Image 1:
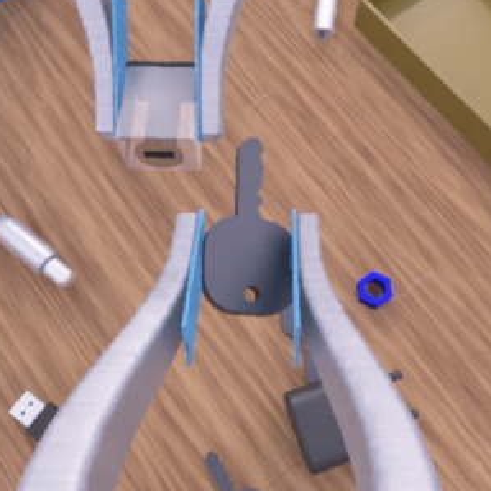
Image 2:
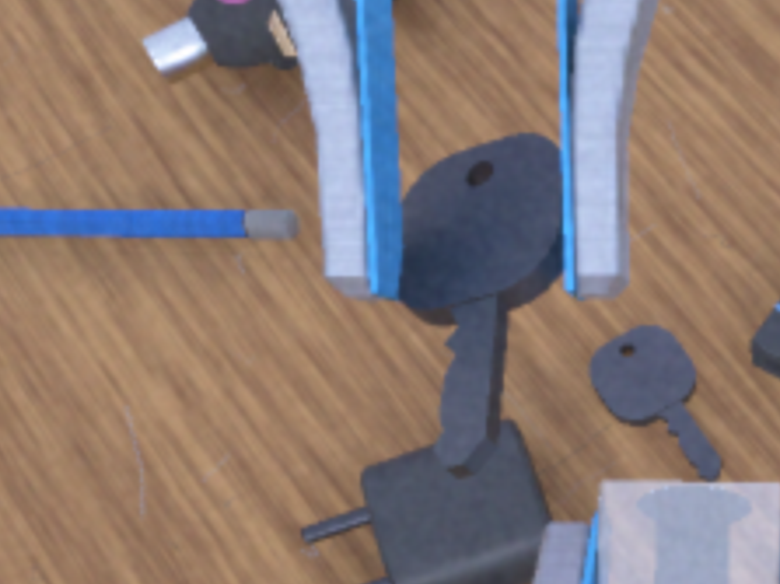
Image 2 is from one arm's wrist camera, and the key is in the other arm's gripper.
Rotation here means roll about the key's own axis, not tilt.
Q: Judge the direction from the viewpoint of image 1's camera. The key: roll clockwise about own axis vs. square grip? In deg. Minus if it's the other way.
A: +21

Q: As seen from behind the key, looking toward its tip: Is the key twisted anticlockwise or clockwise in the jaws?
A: Clockwise

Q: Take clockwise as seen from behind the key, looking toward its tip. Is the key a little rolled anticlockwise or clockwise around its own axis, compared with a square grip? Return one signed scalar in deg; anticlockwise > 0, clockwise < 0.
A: -21
